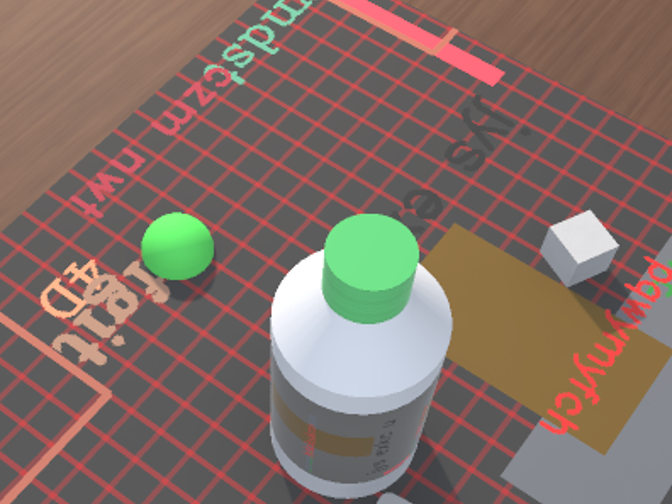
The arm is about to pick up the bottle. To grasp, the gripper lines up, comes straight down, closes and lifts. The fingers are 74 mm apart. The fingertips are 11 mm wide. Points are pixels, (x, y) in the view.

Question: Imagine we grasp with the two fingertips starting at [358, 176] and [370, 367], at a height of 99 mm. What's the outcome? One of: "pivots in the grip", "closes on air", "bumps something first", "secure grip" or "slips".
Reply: secure grip
